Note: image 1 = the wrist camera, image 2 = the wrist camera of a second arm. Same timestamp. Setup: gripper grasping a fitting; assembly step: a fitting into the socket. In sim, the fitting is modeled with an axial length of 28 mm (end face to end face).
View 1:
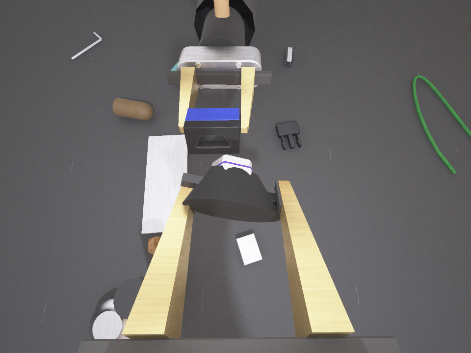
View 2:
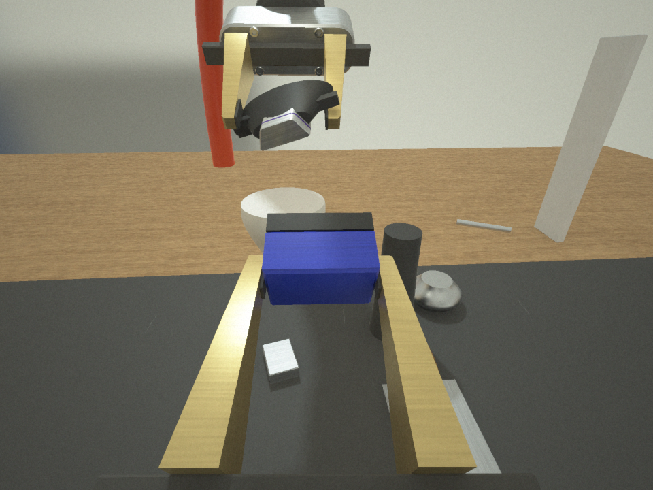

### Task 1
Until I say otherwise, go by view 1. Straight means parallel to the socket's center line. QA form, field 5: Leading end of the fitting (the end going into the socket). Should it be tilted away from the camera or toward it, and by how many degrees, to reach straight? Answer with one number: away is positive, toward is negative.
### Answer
7°
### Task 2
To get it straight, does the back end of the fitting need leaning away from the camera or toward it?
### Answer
Toward the camera
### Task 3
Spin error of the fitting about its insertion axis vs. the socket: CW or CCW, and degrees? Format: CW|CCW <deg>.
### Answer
CW 19
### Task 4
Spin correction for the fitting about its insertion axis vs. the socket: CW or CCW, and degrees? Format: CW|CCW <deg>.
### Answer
CCW 19
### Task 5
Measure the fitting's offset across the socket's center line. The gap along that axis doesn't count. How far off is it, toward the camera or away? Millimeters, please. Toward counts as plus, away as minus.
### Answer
+17.4 mm
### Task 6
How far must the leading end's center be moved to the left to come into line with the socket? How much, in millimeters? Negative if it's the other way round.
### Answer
13.4
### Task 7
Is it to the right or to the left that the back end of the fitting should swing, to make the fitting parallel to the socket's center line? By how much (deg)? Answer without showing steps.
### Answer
1 deg right
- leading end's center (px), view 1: (235, 162)
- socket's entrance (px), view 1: (212, 141)
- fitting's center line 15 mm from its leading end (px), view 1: (234, 187)
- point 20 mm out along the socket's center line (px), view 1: (210, 162)
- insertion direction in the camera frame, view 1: [-0.01, -0.73, 0.68]
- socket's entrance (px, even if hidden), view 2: (319, 232)
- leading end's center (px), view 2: (280, 134)
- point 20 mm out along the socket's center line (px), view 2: (318, 194)
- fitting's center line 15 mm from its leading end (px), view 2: (283, 117)
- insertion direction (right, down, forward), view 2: [0.03, 0.80, -0.60]
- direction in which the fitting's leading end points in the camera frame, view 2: [0.01, 0.73, -0.69]
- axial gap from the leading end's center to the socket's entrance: 37.4 mm
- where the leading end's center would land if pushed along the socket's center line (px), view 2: (274, 202)
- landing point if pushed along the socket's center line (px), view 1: (234, 120)
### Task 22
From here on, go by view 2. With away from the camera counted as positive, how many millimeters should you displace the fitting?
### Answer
15.2 mm
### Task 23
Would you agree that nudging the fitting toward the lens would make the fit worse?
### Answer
Yes
